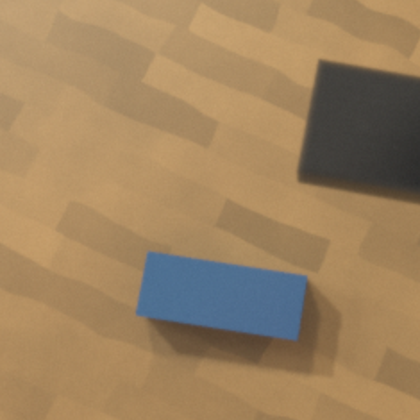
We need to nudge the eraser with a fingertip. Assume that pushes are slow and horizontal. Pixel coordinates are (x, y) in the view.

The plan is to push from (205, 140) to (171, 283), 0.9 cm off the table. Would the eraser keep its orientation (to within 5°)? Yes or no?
No

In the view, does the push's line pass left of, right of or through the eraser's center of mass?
Left of it

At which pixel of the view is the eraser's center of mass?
(224, 296)

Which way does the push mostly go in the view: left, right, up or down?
down
